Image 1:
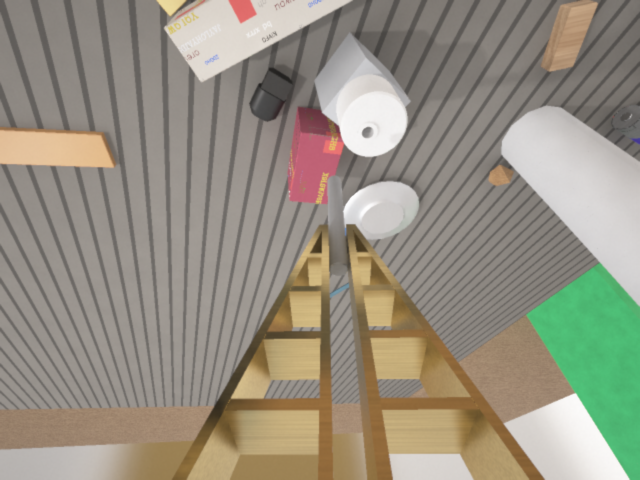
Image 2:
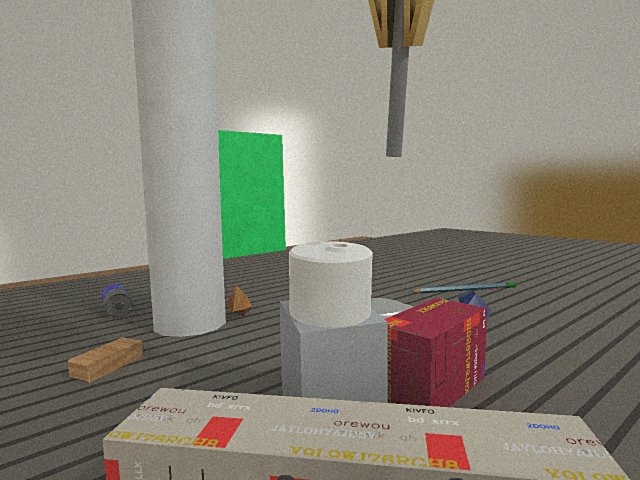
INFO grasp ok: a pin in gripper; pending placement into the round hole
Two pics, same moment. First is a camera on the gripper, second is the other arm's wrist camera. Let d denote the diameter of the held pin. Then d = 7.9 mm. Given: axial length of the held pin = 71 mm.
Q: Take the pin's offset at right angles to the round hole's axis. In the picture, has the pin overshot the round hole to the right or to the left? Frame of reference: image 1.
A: It has overshot to the left.
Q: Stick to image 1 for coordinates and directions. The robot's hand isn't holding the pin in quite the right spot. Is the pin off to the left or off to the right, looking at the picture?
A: It's off to the left.
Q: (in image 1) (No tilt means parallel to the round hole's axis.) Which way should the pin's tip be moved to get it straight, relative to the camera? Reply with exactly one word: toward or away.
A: toward
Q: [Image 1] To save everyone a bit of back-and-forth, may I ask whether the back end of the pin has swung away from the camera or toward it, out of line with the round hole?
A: Toward
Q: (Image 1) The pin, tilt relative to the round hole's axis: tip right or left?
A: right
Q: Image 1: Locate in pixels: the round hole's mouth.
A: [367, 132]
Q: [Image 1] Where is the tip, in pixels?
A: [334, 181]
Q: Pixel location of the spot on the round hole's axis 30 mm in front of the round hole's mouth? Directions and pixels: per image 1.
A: [375, 154]
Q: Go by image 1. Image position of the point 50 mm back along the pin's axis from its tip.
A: [337, 236]
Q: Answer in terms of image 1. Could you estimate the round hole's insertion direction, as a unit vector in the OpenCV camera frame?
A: [-0.05, -0.69, 0.72]
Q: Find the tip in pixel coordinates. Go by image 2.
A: [393, 156]
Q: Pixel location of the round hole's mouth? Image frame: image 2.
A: [340, 245]
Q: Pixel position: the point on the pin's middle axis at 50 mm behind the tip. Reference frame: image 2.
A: [400, 47]
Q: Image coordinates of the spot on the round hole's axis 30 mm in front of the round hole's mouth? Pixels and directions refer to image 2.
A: [340, 190]
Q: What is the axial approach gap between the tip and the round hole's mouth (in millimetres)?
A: 47.8 mm
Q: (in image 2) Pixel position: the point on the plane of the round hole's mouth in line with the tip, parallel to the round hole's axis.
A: [390, 249]
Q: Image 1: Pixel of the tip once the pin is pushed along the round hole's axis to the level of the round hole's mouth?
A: [328, 142]
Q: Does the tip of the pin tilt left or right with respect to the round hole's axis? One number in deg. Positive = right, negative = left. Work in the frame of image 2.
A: -1
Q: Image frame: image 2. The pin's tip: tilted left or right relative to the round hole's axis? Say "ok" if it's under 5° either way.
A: ok
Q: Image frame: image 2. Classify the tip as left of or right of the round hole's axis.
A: right
